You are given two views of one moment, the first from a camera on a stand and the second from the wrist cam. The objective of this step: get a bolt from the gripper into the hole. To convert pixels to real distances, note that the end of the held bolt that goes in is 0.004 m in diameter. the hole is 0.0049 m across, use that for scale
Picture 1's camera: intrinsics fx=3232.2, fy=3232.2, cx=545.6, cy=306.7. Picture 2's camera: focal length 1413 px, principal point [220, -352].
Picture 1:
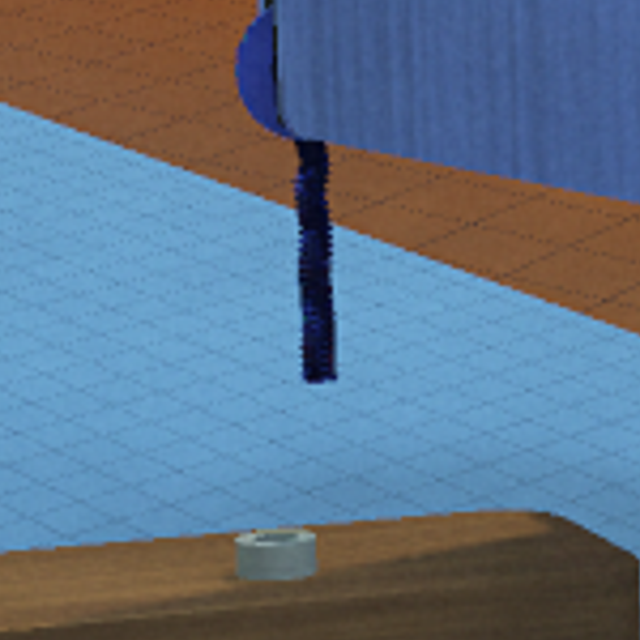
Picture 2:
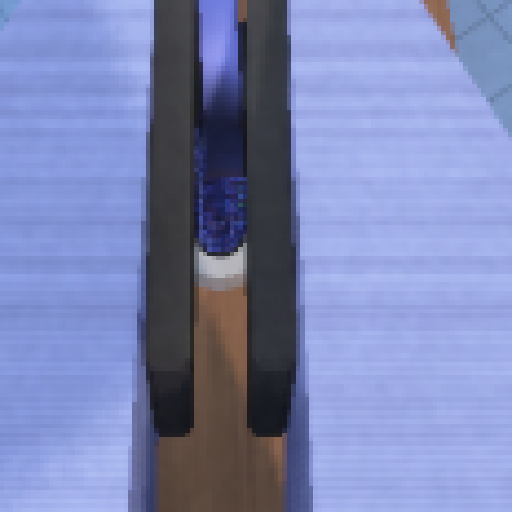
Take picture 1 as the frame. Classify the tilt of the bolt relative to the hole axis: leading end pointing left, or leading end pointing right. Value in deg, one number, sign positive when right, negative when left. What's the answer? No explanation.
-0.1
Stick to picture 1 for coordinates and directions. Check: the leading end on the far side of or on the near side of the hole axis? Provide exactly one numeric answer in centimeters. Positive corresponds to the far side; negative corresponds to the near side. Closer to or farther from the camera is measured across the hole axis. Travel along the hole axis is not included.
0.08
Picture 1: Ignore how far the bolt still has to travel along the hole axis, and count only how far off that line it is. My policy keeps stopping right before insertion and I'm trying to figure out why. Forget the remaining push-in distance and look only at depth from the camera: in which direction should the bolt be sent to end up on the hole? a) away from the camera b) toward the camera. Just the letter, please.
b
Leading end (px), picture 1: [319, 380]
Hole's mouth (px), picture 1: [275, 537]
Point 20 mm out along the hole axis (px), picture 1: [267, 343]
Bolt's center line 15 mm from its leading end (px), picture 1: [314, 234]
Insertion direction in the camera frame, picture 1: [0.03, 0.99, 0.11]
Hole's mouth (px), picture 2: [219, 230]
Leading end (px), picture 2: [219, 228]
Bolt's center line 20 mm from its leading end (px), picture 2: [219, 127]
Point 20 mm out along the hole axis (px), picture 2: [219, 142]
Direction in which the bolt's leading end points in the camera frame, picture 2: [0.00, 0.66, 0.76]
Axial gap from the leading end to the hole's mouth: 1.58 cm
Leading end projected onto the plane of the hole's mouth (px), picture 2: [220, 291]
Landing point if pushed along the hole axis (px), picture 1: [326, 533]
